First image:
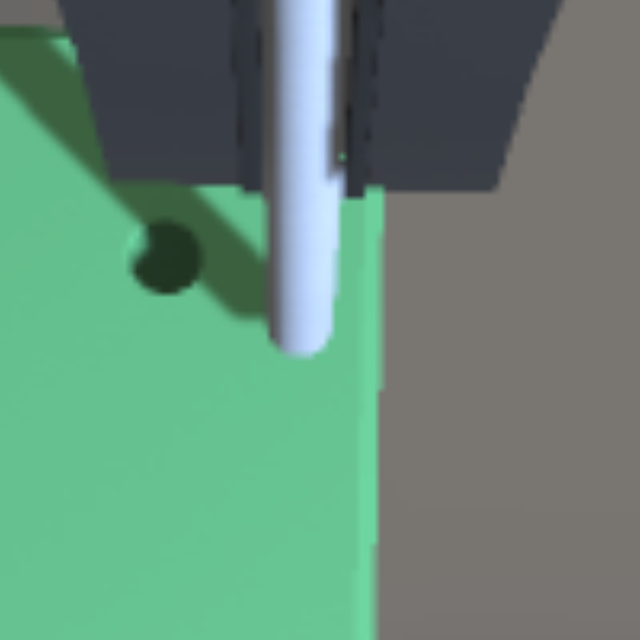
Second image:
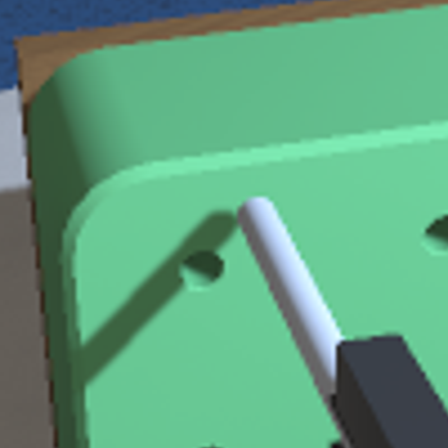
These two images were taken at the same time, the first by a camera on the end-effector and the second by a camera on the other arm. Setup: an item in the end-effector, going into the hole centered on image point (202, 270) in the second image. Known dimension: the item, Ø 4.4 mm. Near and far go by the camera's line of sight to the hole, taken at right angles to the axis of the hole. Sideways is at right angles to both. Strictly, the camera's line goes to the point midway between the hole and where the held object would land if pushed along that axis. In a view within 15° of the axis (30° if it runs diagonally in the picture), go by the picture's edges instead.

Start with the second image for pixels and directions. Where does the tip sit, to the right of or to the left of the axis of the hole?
right
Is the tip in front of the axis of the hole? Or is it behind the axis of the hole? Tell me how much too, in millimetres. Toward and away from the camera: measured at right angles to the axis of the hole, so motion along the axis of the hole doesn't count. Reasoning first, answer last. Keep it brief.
The second image: tip at [254, 211], hole at [202, 270]
The first image: tip at [299, 326], hole at [165, 256]
Let g be the gap along the axis, d the offset away from the second image's camera, and s the offset to the right in the second image
s ≈ 8.3 mm
In the second image it looks -4.0 mm out along the axis: 0.59 g + 0.81 d - 0.03 s = -4.0
In the first image it looks 8.3 mm across the axis (right is positive): -0.98 d + 0.18 s = 8.3
Solving: g = 3.2 mm, d = -6.9 mm
Final answer: in front, 6.9 mm
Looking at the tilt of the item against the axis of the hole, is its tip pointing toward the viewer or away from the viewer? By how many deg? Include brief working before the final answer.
If it were straight, the item would be seen about 35° from end-on
It's seen about 35° from end-on
Its tail end leans 35 - 35 = 0°
Final answer: 0°
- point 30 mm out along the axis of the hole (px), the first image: [144, 104]
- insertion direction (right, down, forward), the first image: [-0.04, 0.10, 0.99]
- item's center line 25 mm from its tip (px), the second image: [319, 341]
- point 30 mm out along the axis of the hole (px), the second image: [270, 434]
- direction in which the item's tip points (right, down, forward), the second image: [-0.19, -0.49, 0.85]
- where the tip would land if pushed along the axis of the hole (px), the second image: [246, 197]
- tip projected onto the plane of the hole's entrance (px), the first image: [299, 339]
